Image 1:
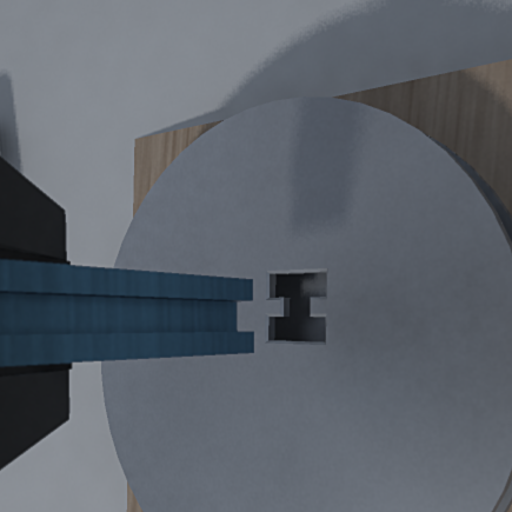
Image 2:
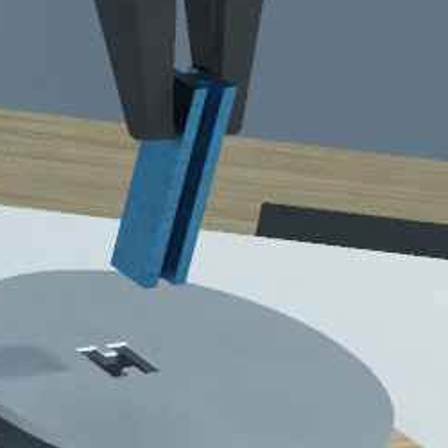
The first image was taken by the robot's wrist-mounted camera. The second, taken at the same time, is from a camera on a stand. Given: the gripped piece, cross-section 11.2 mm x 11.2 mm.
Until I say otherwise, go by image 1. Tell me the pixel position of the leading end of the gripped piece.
[226, 317]

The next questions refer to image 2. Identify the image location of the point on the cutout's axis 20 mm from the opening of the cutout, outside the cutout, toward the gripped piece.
[139, 271]

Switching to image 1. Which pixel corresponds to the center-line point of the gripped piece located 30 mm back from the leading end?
[61, 315]

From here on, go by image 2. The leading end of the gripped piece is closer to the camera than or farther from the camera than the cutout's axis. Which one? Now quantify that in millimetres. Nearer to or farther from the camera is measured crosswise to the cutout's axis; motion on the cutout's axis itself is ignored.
Farther, 1.7 mm

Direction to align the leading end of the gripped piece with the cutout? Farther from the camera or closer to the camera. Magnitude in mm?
Closer, 1.7 mm

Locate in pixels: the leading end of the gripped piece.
[147, 274]

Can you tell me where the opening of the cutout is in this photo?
[120, 359]

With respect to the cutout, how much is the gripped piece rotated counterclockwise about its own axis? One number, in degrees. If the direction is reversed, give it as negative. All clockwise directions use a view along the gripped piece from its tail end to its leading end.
2

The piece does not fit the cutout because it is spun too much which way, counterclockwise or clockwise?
counterclockwise

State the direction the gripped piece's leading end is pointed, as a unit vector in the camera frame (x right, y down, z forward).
[-0.22, 0.92, 0.31]

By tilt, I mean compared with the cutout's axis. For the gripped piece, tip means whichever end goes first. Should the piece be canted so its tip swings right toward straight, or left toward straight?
Right

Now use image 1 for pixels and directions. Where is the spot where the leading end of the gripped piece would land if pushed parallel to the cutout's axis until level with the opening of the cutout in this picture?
[295, 320]

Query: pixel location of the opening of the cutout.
[295, 306]

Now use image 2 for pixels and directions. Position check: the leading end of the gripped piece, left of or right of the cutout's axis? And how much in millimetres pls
Right, 1.8 mm

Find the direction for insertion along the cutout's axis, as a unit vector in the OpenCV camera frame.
[-0.18, 0.93, 0.31]

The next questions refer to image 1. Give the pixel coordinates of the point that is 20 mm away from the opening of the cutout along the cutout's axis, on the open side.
[221, 301]

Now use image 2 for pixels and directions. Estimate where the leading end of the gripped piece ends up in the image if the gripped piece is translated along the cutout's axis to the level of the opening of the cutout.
[129, 358]

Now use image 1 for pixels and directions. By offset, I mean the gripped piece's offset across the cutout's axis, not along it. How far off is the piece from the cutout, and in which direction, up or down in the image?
2.4 mm down
